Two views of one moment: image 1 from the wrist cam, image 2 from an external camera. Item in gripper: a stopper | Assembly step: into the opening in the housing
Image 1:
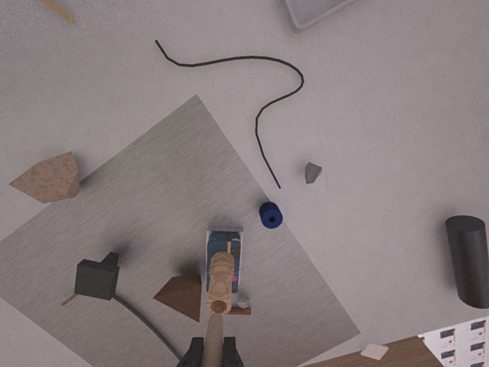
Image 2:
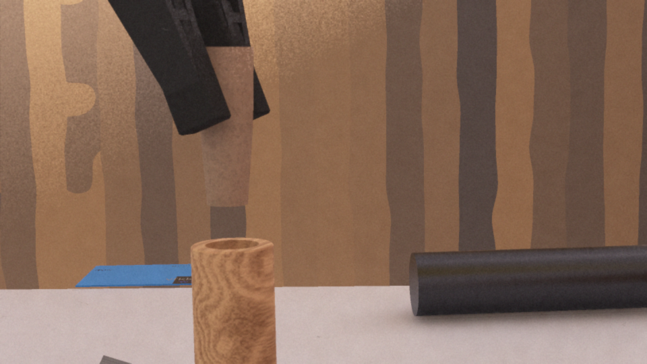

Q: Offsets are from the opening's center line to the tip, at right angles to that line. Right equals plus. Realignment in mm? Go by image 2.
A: 1 mm
